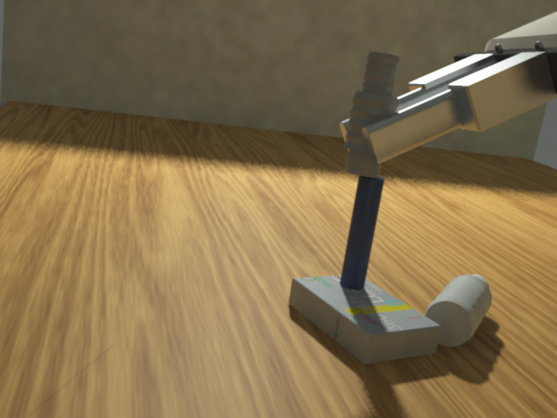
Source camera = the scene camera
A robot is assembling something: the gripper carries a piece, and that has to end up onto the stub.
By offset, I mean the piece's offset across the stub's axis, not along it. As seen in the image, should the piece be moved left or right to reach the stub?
Right
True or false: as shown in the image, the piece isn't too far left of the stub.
False
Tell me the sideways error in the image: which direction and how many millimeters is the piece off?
Left, 5.1 mm
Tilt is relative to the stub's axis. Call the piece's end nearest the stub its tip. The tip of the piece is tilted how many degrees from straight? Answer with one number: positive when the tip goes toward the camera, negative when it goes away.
+5°
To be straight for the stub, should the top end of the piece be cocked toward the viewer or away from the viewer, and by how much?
Toward the viewer, 5°
